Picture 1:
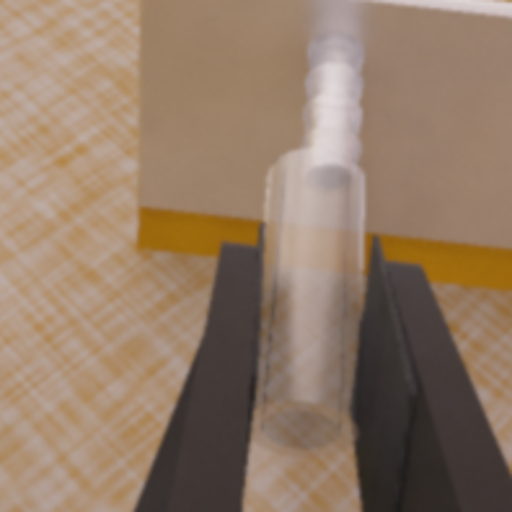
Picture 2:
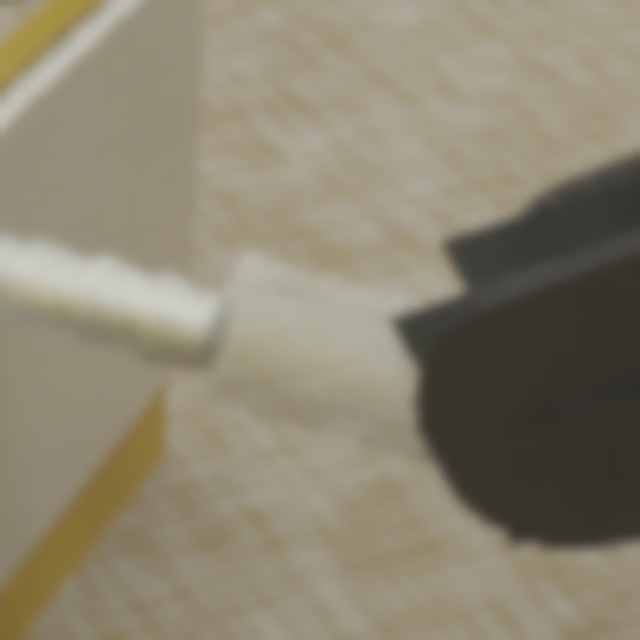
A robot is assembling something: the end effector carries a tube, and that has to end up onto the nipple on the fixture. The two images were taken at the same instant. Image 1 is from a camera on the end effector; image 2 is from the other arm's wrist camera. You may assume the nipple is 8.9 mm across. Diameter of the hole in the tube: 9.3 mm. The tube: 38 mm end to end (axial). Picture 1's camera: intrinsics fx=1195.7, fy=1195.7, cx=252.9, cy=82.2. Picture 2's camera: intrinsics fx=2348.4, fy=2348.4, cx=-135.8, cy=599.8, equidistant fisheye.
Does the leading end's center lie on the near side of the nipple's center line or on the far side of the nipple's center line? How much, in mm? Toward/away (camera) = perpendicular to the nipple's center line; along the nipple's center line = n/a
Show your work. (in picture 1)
Picture 1: leading end at (316, 178), nipple at (329, 179)
Picture 2: leading end at (233, 328), nipple at (217, 335)
Let g be the gap along the axis, d the offset away from picture 1's camera, and s the offset to the right in picture 1
s ≈ -1.8 mm
In picture 1 it looks -0.1 mm out along the axis: 0.77 g + 0.64 d = -0.1
In picture 2 it looks -1.0 mm across the axis (down is positive): 0.77 d - 0.63 s = -1.0
Solving: g = 2.2 mm, d = -2.8 mm
Final answer: Near side, 2.8 mm
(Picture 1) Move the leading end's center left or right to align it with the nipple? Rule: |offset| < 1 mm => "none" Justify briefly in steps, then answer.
Leading end at (316, 178), nipple at (329, 179)
Gap along the axis ≈ 2.2 mm
Pushed straight on, it lands at (317, 166)
Its miss has a component of 12.9 px left
Scale that way ≈ 7.07 px/mm
Offset = 12.9 / 7.07 = 1.8 mm
Final answer: Right
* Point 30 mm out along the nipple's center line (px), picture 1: (319, 364)
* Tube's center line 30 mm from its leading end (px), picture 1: (304, 367)
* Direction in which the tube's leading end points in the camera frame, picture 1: [0.08, -0.71, 0.69]
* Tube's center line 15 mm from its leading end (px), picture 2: (389, 372)
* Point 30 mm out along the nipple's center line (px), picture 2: (529, 423)
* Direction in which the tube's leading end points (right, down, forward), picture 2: [-0.87, -0.29, 0.40]
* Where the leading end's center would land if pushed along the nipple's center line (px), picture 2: (210, 322)
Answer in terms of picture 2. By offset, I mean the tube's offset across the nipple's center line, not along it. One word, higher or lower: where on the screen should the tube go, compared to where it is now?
lower
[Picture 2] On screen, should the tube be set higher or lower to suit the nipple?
lower
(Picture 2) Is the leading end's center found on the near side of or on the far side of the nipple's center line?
Near side
